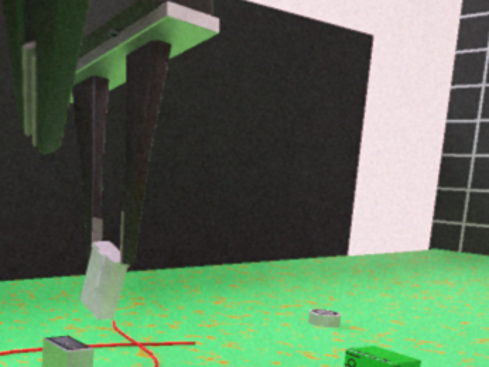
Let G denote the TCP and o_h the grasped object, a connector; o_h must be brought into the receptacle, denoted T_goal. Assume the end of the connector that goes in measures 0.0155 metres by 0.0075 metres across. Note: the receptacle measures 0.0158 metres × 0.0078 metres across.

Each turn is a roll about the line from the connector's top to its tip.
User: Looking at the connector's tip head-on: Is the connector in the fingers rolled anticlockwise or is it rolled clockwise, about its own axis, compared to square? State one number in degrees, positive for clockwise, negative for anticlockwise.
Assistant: -2
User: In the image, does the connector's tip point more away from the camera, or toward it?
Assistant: Away
